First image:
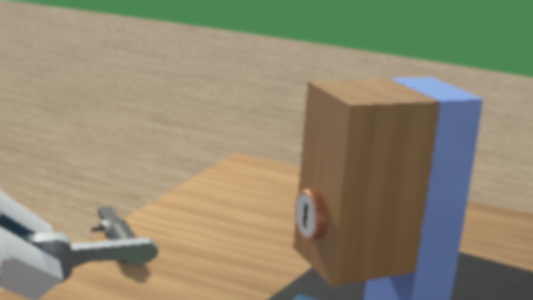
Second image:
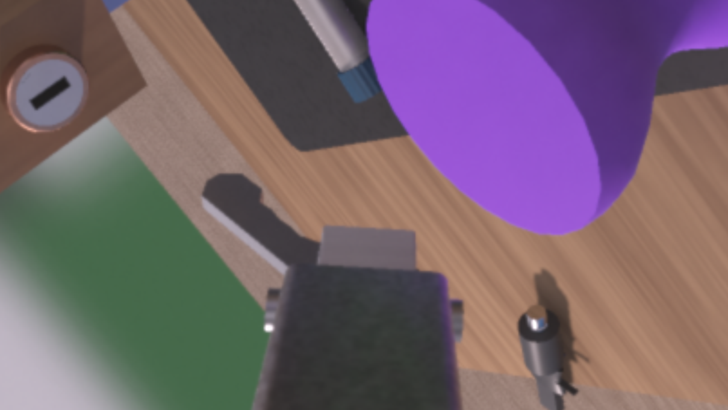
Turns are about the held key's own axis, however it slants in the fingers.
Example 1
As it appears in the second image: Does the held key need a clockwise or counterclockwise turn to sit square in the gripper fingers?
clockwise

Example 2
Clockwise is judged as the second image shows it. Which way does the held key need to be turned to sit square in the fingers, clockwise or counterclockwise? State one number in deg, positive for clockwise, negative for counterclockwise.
8

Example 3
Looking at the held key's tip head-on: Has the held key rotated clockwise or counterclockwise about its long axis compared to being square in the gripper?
clockwise

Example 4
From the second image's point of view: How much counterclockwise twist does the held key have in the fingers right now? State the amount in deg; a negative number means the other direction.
8
